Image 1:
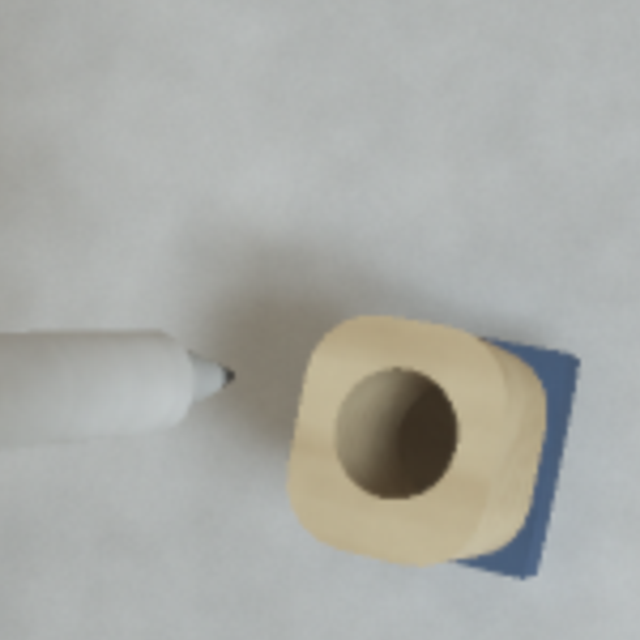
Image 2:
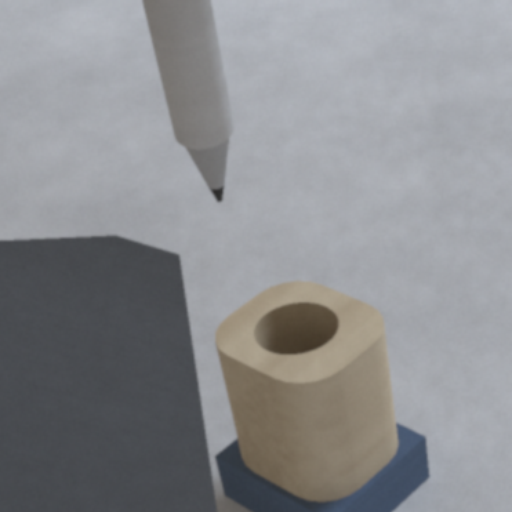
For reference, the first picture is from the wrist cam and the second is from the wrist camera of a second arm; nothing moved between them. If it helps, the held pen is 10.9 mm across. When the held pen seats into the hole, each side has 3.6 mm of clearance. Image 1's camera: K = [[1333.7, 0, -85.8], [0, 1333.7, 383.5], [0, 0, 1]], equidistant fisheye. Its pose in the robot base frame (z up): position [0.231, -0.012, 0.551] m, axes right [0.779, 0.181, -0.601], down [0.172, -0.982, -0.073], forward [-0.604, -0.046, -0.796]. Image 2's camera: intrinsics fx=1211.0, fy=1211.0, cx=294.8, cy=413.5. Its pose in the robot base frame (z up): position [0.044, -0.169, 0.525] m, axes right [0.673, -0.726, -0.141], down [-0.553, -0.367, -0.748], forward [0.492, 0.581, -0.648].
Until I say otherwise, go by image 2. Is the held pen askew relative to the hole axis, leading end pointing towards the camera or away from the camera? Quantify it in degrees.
Away, 10°
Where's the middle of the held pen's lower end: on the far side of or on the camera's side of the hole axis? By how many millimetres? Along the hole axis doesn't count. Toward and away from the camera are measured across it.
Camera's side, 4 mm
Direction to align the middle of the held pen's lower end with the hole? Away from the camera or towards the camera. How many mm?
Away, 4 mm
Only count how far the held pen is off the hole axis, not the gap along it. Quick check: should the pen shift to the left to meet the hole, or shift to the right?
It should shift to the right.
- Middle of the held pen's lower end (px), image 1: [231, 375]
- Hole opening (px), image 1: [395, 433]
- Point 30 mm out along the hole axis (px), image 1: [323, 423]
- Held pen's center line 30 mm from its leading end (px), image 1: [73, 386]
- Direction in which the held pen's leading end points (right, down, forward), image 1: [0.70, -0.04, 0.71]
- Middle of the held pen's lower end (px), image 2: [219, 200]
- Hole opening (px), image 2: [296, 327]
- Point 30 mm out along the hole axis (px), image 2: [274, 204]
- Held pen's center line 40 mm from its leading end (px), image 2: [179, 13]
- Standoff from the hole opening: 36 mm
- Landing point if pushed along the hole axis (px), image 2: [250, 348]
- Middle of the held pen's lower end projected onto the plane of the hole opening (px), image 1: [331, 395]
